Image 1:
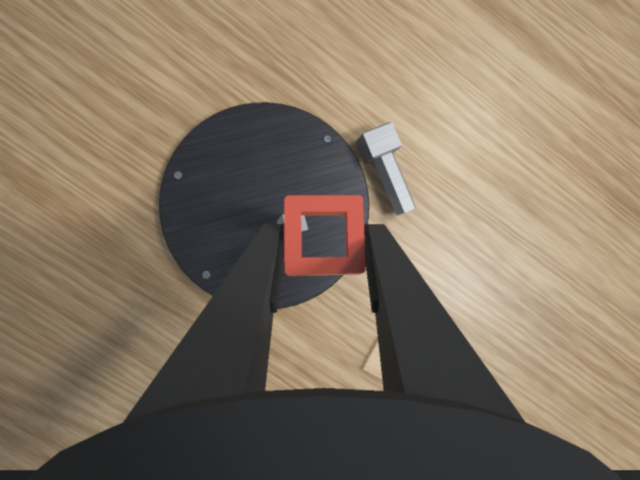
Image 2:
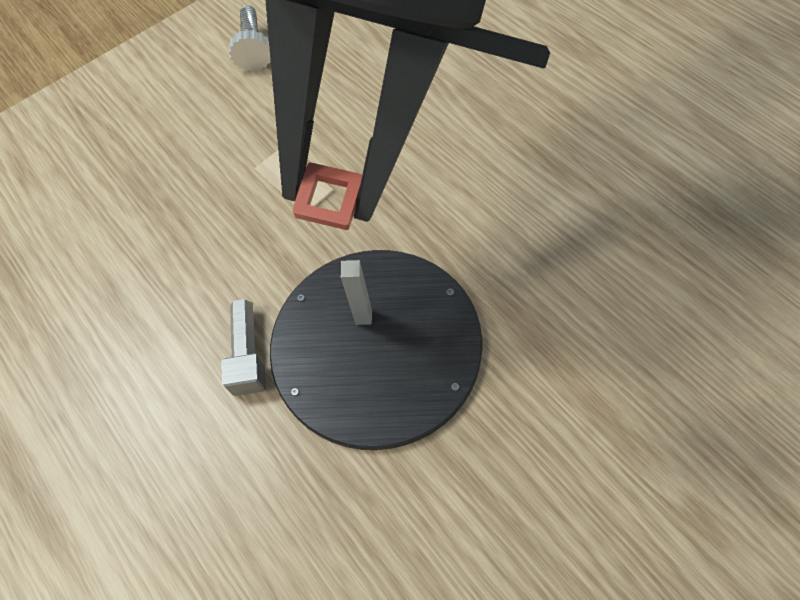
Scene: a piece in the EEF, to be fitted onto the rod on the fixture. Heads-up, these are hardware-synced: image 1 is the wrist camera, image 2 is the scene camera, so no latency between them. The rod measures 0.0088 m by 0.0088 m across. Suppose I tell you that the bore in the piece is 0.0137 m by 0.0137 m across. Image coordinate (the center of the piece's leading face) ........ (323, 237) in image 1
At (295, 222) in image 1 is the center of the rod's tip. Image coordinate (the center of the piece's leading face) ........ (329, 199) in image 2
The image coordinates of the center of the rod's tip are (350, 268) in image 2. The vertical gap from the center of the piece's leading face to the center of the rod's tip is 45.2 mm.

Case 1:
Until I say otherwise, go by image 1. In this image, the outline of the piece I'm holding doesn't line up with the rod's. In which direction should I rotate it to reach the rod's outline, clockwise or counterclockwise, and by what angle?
Counterclockwise, 16°.
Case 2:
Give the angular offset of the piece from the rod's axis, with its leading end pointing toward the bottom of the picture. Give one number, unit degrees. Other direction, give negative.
9
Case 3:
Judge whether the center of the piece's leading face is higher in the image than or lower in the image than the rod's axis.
Lower
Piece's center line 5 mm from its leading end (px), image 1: (324, 234)
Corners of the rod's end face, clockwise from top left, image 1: (282, 214), (302, 209), (308, 229), (287, 235)
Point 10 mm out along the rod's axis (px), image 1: (297, 220)
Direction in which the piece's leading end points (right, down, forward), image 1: [-0.06, 0.18, 0.98]
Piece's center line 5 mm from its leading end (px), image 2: (327, 193)
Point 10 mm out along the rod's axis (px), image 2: (347, 258)
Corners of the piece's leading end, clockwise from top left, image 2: (310, 168), (364, 180), (348, 231), (293, 218)
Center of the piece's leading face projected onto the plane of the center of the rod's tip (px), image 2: (344, 254)
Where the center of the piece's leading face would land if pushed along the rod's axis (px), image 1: (306, 238)
